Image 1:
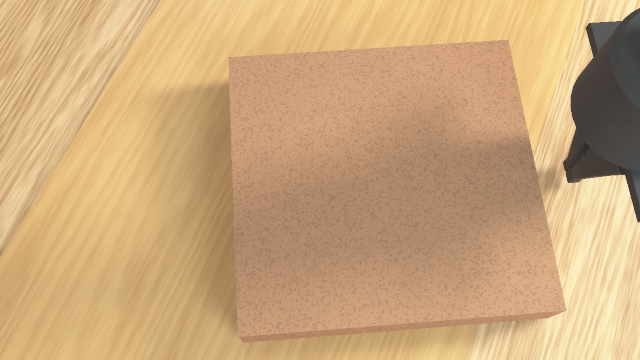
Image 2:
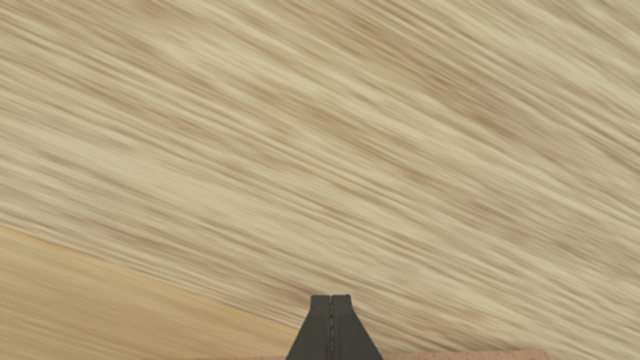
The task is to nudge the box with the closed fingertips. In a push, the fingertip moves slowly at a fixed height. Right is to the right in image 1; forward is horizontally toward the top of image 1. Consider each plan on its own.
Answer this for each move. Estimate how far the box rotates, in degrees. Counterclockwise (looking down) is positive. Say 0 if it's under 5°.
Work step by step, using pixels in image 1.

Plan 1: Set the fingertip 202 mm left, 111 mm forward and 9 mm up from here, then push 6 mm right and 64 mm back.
Center of mass: [382, 183]
Path: [274, 22] to [280, 102]
Looking along the push, its line passes 61 mm right of the center of mass.
Pushing on the right turns it counterclockwise.
Answer: 10

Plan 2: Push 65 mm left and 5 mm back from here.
Center of mass: [382, 183]
Path: [570, 172] to [475, 178]
Looking along the push, its line passes 3 mm right of the center of mass.
That leaves almost no lever to turn it.
Answer: 0

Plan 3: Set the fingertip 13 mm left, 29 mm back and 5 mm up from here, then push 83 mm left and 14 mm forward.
Center of mass: [382, 183]
Path: [560, 210] to [430, 190]
Looking along the push, its line passes 3 mm right of the center of mass.
That leaves almost no lever to turn it.
Answer: 0

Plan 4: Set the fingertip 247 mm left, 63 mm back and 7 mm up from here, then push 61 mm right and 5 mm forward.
Center of mass: [382, 183]
Path: [194, 260] to [293, 253]
Looking along the push, its line passes 40 mm right of the center of mass.
Pushing on the right turns it counterclockwise.
Answer: 6

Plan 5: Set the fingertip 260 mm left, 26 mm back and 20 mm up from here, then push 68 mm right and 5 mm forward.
Center of mass: [382, 183]
Path: [174, 197] to [283, 189]
Looking along the push, its line passes 2 mm right of the center of mass.
That leaves almost no lever to turn it.
Answer: 0
